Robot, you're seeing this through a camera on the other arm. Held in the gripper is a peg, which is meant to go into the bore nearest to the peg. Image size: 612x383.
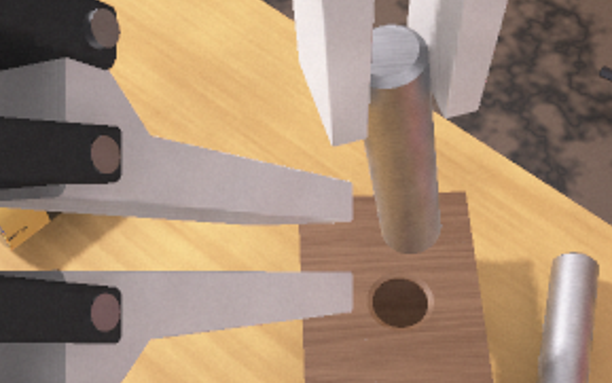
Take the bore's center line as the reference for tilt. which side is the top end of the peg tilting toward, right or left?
left
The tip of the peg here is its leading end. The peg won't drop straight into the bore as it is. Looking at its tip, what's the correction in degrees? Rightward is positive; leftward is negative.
-8°
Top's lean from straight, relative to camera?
4° toward the camera.
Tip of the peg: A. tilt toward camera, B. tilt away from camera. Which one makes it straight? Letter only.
A
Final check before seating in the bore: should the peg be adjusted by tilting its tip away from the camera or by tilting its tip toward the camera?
It should be adjusted by tilting its tip 4° toward the camera.
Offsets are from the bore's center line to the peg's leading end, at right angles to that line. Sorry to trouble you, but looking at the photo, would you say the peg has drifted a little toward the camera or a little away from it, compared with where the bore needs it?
away
